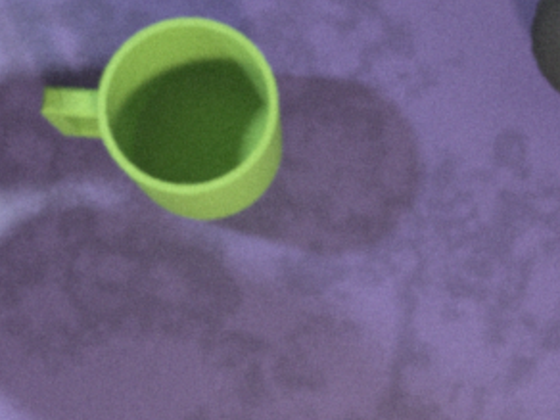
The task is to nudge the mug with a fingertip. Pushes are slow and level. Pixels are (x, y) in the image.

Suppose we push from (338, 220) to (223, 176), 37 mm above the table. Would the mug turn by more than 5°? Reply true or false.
true
